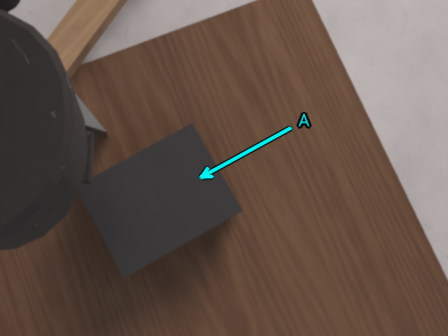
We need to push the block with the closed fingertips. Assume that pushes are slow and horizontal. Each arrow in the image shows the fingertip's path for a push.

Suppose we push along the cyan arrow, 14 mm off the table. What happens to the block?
It slides along with almost no turn.
